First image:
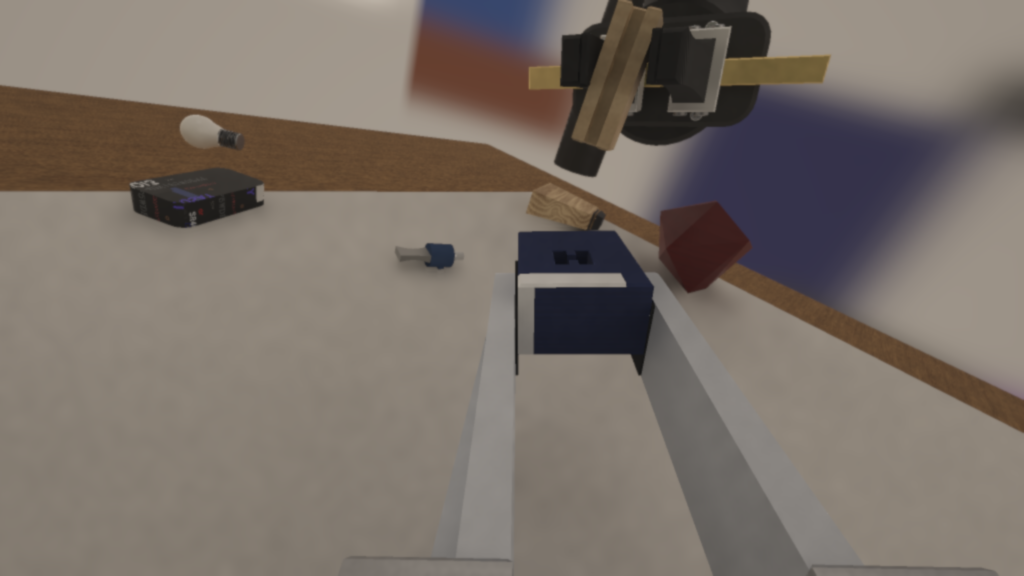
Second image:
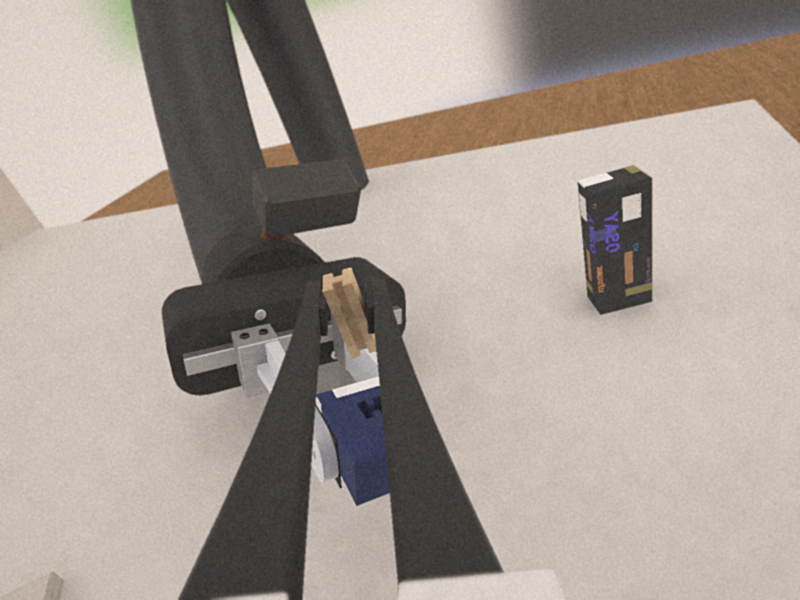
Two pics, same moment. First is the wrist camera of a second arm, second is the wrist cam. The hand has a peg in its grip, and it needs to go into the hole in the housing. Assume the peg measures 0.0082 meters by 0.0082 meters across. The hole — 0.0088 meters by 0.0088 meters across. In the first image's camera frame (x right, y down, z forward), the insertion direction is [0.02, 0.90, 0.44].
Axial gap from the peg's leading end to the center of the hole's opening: 25.1 mm
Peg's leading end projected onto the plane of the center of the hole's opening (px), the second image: (366, 412)

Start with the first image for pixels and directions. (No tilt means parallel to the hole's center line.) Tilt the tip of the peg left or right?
Right
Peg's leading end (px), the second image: (364, 346)

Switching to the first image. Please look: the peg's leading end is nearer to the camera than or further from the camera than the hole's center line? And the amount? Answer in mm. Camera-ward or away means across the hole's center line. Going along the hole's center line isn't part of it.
2.3 mm further

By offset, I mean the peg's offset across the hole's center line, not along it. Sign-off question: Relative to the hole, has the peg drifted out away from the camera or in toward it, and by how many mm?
Out away from the camera, 2.3 mm
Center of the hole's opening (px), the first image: (572, 256)
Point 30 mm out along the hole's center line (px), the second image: (371, 327)
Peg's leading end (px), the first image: (592, 145)

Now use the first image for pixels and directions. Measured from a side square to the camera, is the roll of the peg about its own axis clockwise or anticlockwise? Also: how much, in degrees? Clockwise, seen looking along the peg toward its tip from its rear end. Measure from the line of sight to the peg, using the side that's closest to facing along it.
10° clockwise

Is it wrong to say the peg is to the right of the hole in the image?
No

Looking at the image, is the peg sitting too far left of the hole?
No
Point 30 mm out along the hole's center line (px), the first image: (580, 121)
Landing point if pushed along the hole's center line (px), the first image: (584, 254)

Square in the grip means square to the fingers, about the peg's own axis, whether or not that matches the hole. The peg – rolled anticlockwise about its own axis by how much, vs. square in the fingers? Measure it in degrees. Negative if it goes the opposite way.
1
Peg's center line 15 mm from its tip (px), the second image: (348, 307)

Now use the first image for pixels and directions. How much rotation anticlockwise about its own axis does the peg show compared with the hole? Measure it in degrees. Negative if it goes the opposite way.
-21
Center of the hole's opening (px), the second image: (373, 406)
